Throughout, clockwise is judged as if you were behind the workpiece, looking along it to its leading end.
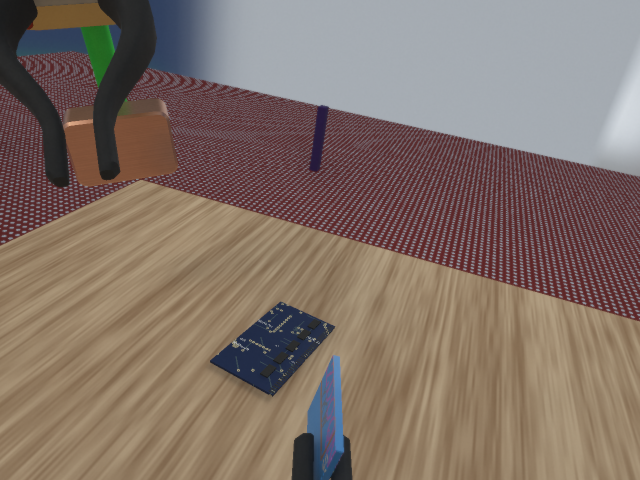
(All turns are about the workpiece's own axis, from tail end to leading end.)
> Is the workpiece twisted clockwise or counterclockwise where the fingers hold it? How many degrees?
Clockwise, 18.4°
